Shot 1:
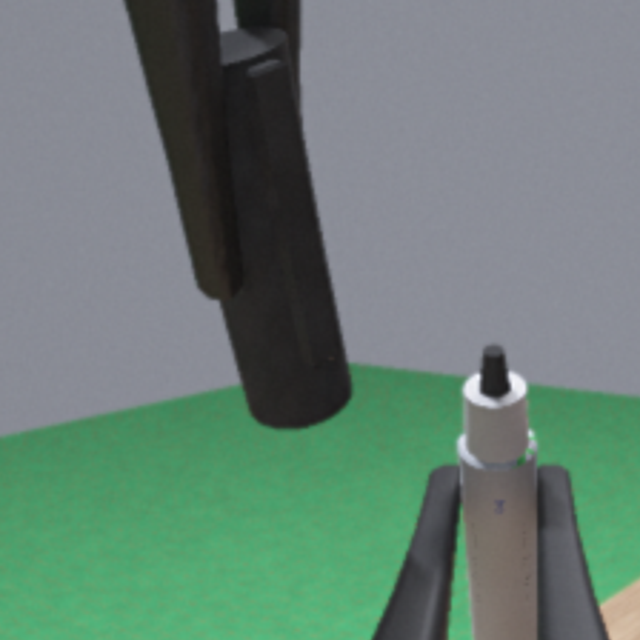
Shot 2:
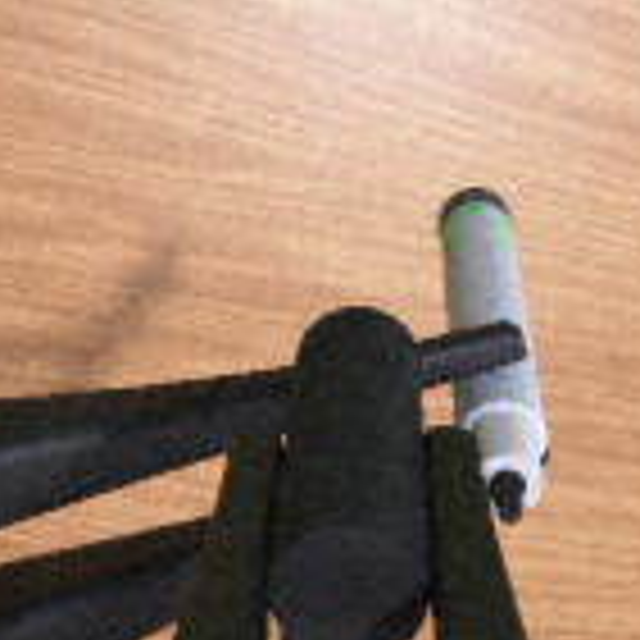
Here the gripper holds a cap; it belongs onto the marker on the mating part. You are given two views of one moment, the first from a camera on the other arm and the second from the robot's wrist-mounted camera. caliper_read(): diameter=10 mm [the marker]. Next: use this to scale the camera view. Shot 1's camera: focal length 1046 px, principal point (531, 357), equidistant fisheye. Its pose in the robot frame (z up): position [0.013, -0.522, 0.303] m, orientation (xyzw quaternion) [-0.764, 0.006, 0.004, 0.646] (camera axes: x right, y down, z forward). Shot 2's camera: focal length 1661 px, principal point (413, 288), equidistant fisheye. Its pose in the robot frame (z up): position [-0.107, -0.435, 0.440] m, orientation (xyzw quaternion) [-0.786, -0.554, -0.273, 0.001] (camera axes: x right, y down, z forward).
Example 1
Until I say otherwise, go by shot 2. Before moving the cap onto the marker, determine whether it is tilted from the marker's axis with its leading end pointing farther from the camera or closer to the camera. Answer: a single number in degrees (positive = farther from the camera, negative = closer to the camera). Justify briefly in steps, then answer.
If it were straight, the cap would be seen about 29° from end-on
It's seen about 25° from end-on
Its rear end leans 29 - 25 = 4° closer to the camera, so its leading end points farther from the camera
Answer: +4
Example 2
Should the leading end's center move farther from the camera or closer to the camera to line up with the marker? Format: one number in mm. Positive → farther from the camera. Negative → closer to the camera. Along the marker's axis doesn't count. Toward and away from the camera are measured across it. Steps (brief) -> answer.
Shot 2: leading end at (358, 363), marker at (510, 514)
Shot 1: leading end at (301, 398), marker at (493, 350)
Let g be the gap along the axis, d the offset away from shot 2's camera, and s the offset to the right in shot 2
s ≈ -17.3 mm
In shot 2 it looks -19.5 mm out along the axis: 0.56 g + 0.83 d + 0.06 s = -19.5
In shot 1 it looks -5.5 mm out along the axis: 0.82 g - 0.13 d + 0.55 s = -5.5
Solving: g = 1.2 mm, d = -23.1 mm
Answer: +23.1
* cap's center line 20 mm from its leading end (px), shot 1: (270, 270)
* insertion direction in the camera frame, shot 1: [0.01, 0.82, 0.57]
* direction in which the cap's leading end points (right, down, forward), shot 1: [0.07, 0.82, 0.56]
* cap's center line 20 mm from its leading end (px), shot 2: (355, 443)
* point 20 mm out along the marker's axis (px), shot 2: (522, 612)
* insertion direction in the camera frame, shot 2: [-0.02, -0.44, 0.90]
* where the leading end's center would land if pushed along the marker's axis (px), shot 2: (358, 357)
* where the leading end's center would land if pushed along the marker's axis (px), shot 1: (302, 406)
